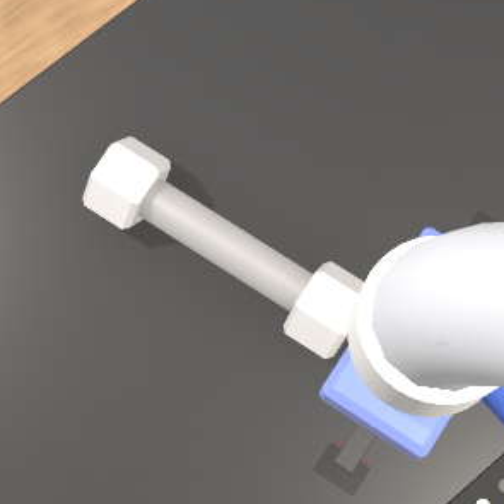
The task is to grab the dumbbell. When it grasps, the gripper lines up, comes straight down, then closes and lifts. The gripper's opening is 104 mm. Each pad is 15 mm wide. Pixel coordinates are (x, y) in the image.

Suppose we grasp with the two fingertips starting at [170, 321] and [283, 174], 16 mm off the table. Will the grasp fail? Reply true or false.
false
